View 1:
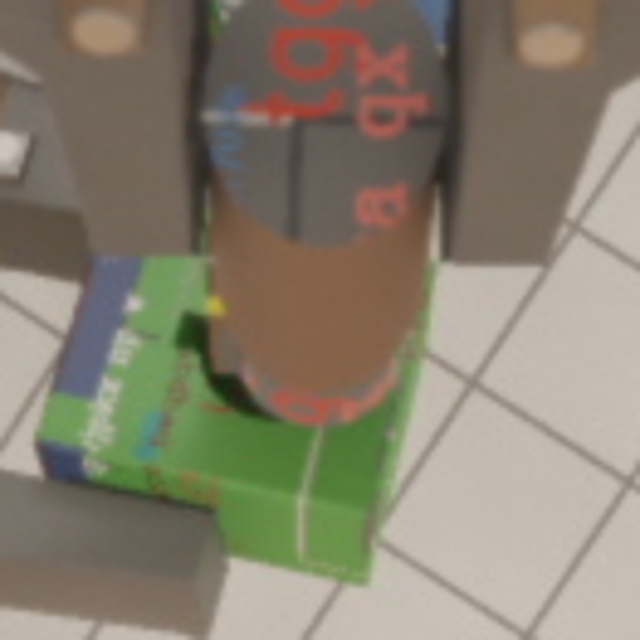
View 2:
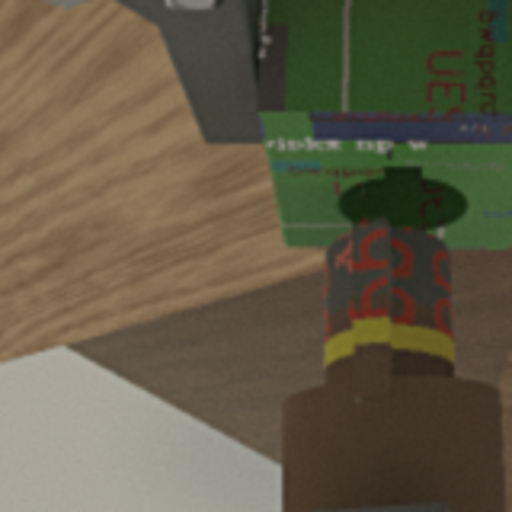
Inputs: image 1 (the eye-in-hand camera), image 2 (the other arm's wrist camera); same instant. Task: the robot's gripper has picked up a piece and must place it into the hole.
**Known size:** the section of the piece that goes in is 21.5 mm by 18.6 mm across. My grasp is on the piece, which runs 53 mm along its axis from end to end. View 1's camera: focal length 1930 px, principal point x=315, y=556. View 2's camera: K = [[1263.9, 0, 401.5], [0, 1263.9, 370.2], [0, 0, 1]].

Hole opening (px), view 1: x=277, y=350
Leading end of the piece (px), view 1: x=318, y=359
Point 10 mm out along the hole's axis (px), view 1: x=275, y=312
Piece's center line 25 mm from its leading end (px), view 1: x=321, y=251
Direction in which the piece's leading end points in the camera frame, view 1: [-0.01, 0.36, 0.93]
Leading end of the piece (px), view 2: x=387, y=251
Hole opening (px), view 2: x=402, y=205
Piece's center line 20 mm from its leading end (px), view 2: x=390, y=380
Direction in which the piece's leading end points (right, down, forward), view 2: [-0.03, -0.95, 0.31]
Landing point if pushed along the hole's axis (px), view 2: x=387, y=222
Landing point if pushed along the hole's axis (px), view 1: x=317, y=376
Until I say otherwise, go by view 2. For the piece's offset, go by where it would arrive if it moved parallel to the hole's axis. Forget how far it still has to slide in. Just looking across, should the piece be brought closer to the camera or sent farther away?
closer
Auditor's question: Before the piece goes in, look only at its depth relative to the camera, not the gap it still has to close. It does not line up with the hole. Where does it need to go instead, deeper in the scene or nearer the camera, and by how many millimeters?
Nearer the camera, 5.6 mm
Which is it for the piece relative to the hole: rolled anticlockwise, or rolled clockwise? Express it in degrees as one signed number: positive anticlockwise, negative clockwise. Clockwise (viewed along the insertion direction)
+12
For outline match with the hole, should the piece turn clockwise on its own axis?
Yes
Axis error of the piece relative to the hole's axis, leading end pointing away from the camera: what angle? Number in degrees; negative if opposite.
0
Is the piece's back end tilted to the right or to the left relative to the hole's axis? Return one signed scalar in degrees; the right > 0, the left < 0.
+2
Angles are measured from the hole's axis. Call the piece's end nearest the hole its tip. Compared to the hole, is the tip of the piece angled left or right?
Left.
